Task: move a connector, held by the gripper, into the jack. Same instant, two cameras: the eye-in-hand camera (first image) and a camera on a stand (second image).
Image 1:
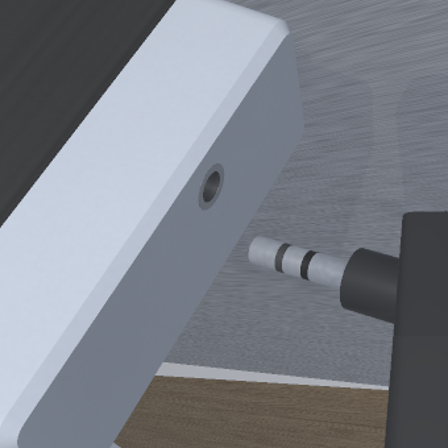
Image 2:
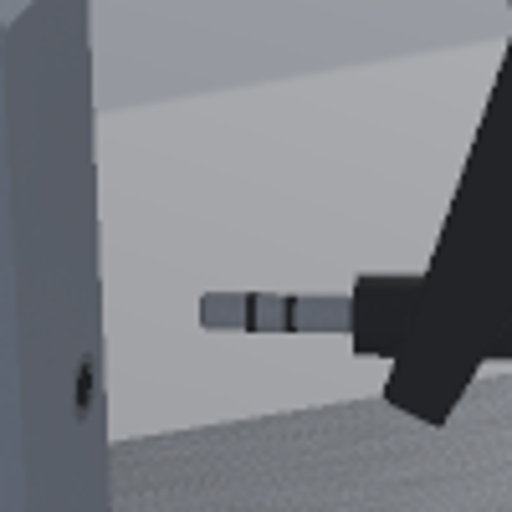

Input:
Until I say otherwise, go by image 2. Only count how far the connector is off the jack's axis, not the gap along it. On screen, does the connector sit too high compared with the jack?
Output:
Yes
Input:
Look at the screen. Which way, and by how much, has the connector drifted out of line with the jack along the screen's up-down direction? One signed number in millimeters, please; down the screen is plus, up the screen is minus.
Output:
-7.9 mm
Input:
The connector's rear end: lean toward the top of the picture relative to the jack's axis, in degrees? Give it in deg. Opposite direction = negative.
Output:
4
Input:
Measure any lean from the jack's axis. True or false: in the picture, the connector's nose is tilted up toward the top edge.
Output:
False
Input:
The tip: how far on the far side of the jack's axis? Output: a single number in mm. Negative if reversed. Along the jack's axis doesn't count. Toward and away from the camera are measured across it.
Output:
-0.9
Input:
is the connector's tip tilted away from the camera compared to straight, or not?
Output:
no
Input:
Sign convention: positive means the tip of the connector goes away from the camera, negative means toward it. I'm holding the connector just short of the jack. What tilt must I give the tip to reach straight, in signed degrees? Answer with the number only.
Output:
9
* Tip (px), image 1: (252, 248)
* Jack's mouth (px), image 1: (211, 186)
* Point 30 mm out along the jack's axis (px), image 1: (423, 267)
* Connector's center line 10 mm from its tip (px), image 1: (324, 269)
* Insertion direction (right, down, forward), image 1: [-0.91, -0.36, 0.20]
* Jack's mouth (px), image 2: (83, 386)
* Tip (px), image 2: (200, 310)
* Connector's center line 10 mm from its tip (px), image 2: (311, 313)
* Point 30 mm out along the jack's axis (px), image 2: (405, 420)
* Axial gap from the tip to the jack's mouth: 10.5 mm
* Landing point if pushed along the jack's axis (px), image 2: (89, 299)
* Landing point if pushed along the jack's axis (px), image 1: (178, 219)
